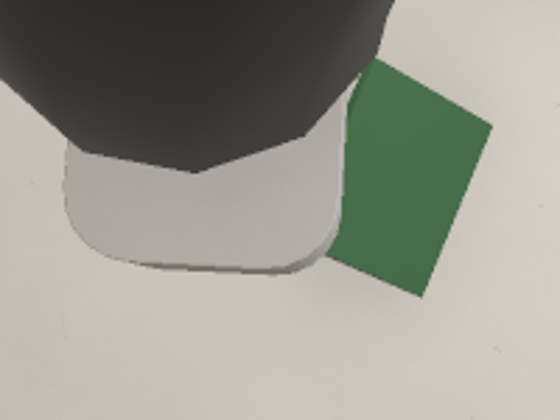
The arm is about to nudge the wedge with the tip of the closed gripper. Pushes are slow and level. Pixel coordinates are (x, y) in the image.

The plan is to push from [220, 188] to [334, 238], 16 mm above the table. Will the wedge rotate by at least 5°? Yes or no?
Yes
